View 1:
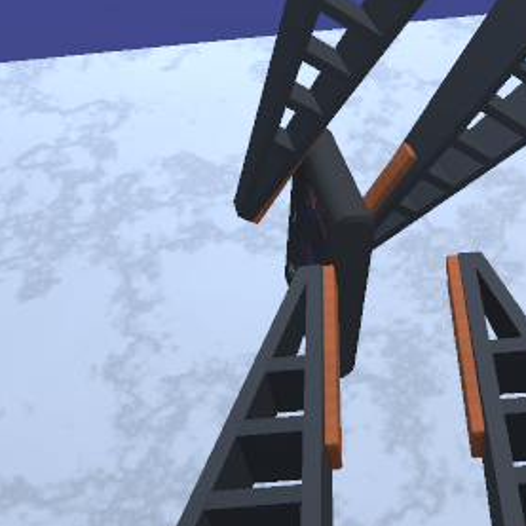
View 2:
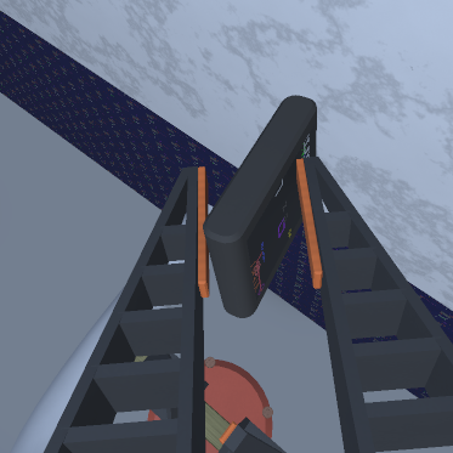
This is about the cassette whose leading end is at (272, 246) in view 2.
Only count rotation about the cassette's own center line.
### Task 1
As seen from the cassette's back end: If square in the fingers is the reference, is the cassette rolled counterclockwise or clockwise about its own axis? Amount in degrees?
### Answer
clockwise, 30.2°

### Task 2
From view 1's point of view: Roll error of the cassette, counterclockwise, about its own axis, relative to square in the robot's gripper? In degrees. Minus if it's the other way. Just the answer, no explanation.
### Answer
30.2
